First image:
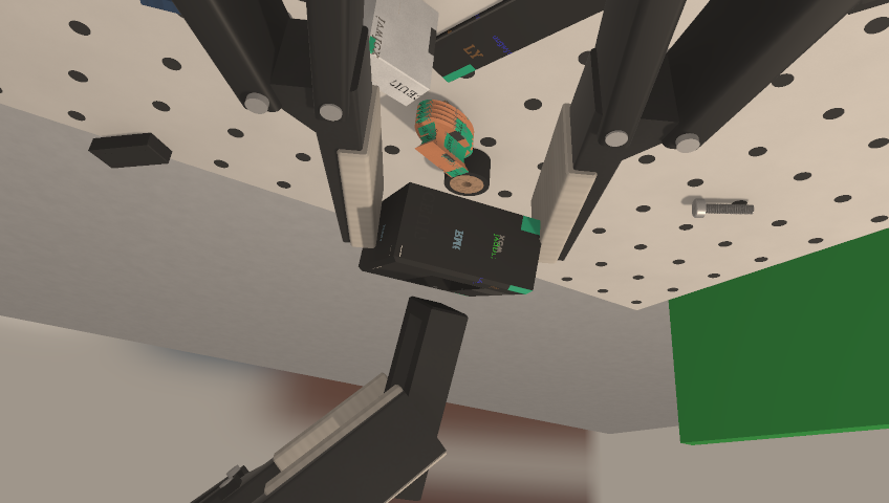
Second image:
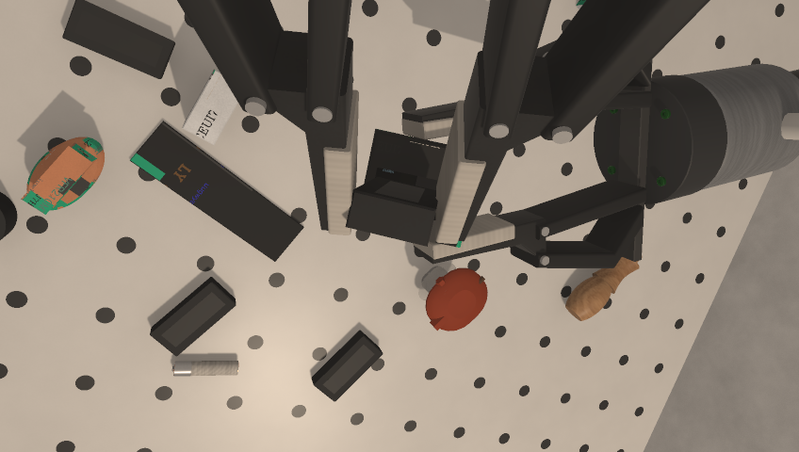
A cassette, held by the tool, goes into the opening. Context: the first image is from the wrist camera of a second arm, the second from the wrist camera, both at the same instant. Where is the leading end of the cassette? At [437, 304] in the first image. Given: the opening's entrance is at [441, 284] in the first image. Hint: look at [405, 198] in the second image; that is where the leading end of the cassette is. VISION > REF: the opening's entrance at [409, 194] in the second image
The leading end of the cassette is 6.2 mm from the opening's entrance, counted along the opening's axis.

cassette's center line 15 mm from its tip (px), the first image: [425, 352]
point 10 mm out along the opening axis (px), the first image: [434, 316]
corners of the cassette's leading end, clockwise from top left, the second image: [379, 178], [437, 192], [431, 217], [373, 203]
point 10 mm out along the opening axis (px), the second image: [410, 198]
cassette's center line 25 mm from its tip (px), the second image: [399, 205]
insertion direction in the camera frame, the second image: [-0.06, -0.19, 0.98]
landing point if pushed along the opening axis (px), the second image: [404, 195]
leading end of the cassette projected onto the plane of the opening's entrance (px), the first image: [441, 284]
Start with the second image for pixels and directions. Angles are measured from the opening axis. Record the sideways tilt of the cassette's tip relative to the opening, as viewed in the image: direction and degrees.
Right, 8°
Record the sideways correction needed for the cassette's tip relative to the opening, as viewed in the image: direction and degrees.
Left, 8°
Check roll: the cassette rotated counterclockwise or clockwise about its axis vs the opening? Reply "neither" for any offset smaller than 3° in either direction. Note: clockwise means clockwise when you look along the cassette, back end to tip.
neither
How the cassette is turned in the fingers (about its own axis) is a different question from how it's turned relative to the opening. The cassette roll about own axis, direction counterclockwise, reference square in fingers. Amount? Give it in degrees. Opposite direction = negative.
-8
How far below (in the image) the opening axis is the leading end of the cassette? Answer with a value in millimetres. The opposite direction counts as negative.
+0.4
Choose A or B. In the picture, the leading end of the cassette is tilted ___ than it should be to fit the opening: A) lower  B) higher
A
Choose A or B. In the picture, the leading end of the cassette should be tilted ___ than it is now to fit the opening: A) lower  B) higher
B
